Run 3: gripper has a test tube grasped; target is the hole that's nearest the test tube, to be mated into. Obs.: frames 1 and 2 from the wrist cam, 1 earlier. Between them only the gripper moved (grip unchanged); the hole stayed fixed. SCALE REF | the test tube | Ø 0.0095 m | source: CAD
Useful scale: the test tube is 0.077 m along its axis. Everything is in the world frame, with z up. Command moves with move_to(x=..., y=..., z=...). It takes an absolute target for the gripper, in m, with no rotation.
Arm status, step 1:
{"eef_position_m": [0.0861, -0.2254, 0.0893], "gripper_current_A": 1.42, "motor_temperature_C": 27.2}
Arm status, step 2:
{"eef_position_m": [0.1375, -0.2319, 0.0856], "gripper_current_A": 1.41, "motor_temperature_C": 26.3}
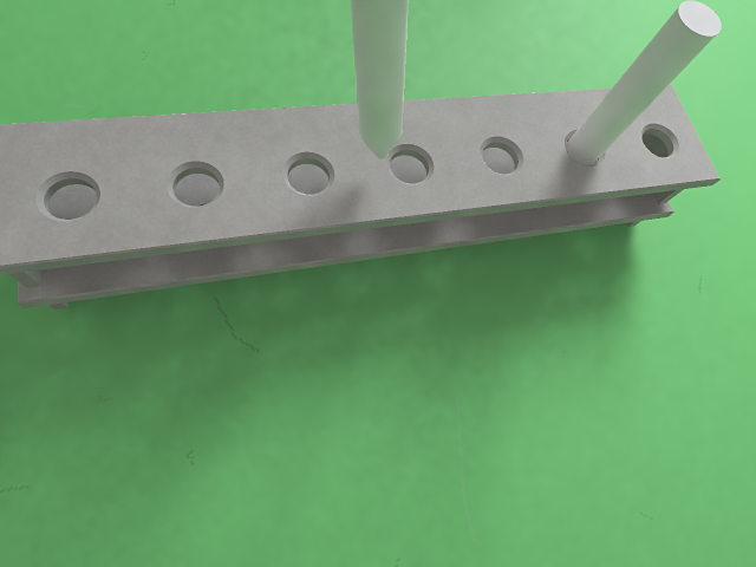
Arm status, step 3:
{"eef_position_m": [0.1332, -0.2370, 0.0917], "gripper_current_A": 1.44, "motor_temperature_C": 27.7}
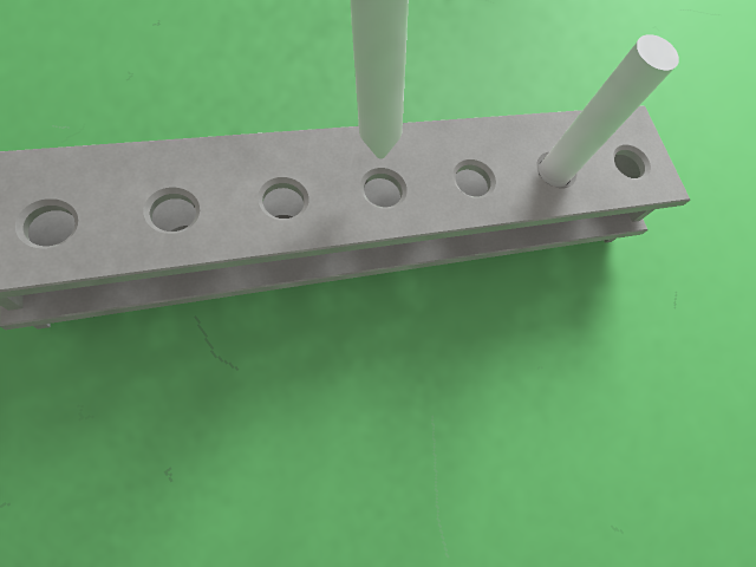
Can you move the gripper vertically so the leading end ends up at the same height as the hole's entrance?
move_to(x=0.1332, y=-0.2370, z=0.0799)

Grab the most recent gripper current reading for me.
1.44 A
